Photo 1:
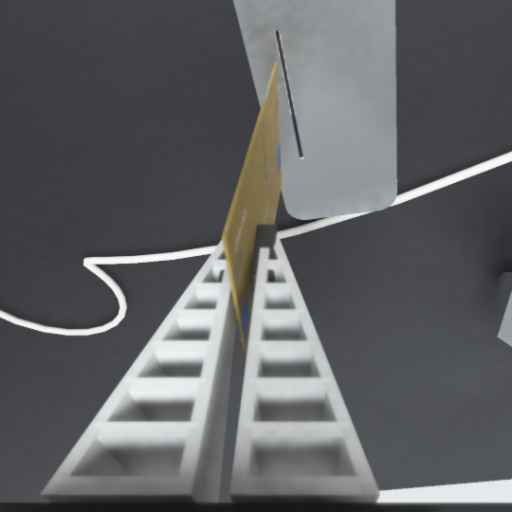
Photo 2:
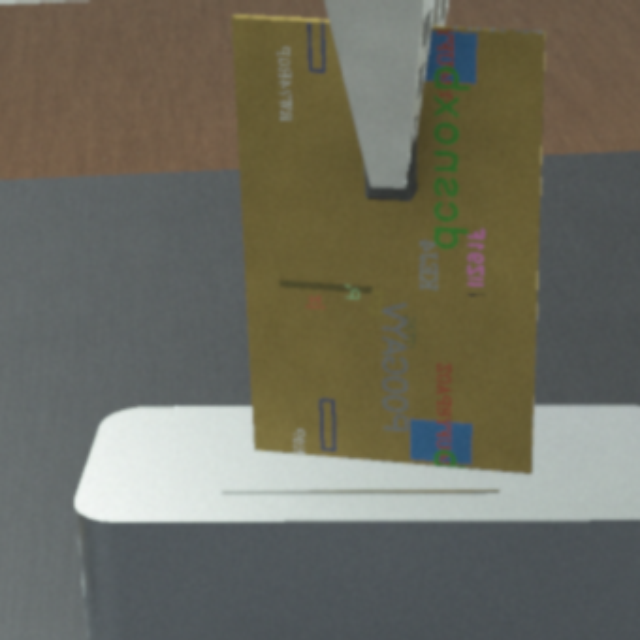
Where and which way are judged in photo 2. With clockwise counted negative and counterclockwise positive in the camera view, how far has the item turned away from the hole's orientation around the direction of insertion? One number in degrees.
-10°
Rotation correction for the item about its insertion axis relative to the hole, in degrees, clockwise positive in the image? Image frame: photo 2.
-10
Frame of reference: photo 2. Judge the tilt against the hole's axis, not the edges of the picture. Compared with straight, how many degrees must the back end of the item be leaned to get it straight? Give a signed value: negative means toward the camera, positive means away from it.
+5°
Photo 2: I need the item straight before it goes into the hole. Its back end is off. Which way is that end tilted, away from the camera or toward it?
Toward the camera.
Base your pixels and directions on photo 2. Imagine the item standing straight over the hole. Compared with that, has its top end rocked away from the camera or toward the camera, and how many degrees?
Toward the camera, 5 degrees.
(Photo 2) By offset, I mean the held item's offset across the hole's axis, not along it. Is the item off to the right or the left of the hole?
It's off to the right.
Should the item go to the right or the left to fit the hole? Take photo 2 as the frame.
It should go to the left.
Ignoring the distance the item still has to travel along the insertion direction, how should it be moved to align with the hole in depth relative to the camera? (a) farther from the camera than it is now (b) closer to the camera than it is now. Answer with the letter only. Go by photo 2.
a
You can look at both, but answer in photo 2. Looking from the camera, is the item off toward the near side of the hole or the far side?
Near side
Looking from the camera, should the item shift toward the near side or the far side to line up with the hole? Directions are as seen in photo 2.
Far side
